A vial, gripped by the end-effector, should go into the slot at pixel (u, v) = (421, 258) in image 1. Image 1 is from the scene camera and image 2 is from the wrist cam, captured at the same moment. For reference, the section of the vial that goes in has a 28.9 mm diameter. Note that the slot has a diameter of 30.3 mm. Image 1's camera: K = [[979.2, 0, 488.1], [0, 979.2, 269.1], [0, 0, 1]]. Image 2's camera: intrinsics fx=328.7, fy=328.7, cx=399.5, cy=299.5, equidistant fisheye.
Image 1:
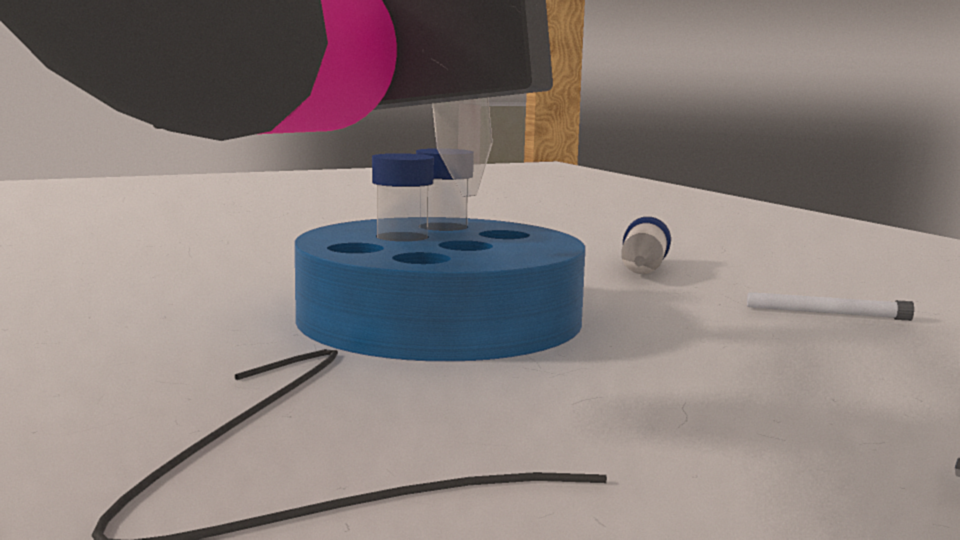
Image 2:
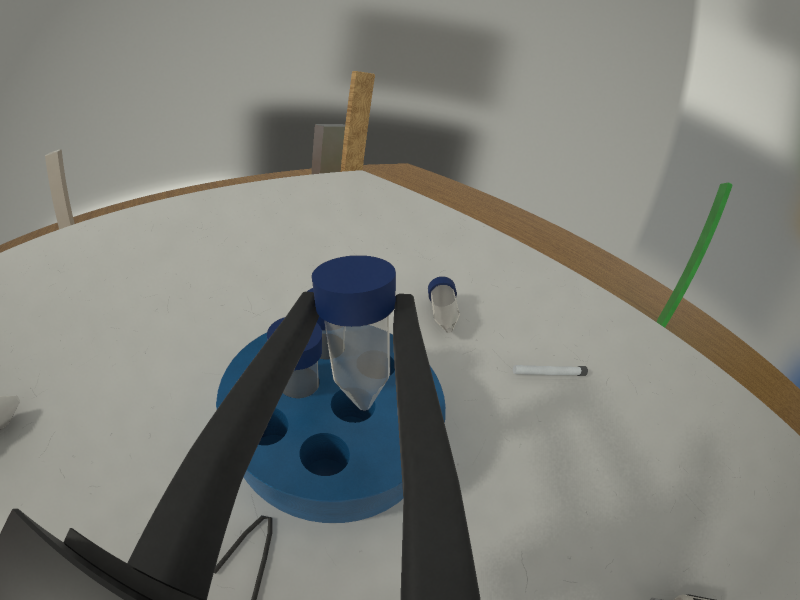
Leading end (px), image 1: (469, 195)
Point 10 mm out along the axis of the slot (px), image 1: (421, 238)
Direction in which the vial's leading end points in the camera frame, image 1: [0.10, 0.99, 0.13]
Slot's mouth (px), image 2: (324, 453)
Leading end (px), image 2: (364, 405)
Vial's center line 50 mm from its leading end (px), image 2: (357, 334)
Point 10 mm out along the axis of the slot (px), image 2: (324, 445)
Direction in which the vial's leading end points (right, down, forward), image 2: [-0.01, 0.85, 0.52]
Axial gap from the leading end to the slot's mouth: 30.9 mm
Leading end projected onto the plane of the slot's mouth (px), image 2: (361, 434)
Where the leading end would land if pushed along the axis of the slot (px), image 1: (468, 254)
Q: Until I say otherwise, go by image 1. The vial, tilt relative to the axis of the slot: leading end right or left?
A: Right
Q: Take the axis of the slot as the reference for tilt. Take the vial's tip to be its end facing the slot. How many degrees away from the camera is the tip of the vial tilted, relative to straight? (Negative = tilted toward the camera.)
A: -5°
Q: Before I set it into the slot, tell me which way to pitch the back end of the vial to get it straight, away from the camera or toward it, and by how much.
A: Toward the camera by 5°
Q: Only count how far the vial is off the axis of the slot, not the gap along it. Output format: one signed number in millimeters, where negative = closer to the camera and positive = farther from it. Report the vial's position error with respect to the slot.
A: 11.6
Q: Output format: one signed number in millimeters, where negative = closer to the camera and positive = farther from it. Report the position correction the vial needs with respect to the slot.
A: -11.6
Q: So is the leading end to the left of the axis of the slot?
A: No
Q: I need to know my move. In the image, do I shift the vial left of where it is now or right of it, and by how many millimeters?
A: Left of it, 24.3 mm
